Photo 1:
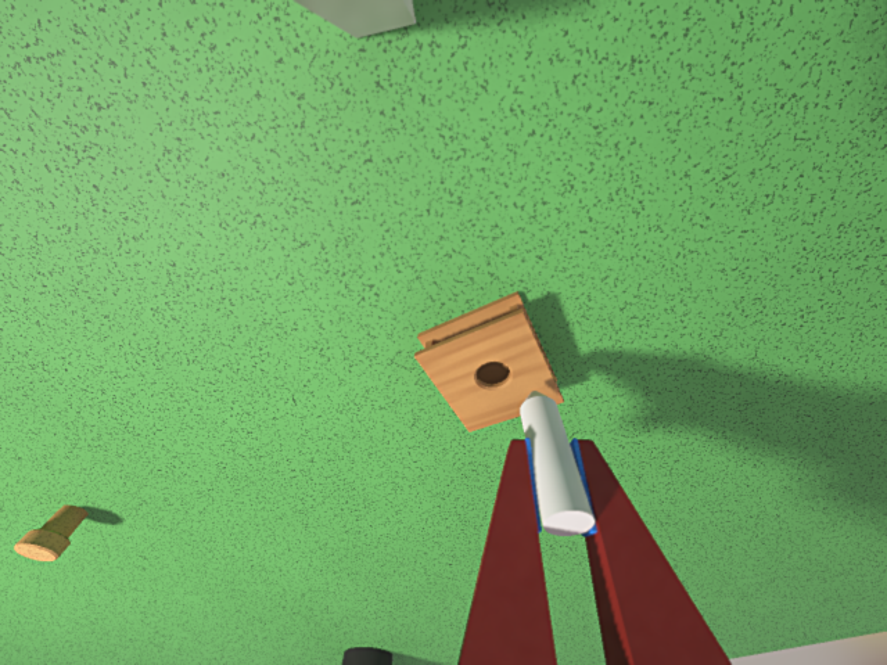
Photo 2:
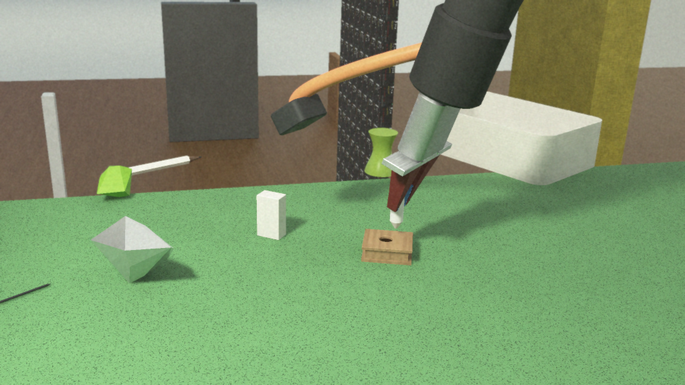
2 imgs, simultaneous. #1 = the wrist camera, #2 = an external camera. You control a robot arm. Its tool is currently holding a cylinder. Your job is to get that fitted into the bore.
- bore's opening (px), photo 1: (493, 376)
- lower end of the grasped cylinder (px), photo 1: (534, 393)
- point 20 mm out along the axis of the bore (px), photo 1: (498, 415)
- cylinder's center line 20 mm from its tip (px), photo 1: (545, 436)
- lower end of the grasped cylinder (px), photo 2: (395, 227)
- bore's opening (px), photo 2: (386, 238)
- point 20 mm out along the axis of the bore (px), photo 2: (387, 220)
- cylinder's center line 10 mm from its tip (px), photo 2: (396, 218)
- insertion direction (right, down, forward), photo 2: [-0.03, 0.93, 0.36]
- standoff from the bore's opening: 6.9 mm
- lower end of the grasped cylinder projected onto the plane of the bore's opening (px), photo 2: (395, 234)
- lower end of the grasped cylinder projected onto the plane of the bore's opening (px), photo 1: (531, 381)

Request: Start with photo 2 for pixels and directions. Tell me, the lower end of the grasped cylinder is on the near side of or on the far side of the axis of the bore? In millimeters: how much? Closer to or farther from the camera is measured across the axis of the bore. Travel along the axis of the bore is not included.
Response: 12.1 mm to the far side

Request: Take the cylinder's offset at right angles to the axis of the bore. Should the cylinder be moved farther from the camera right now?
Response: No

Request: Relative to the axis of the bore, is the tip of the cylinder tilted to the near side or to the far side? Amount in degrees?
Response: 0 degrees
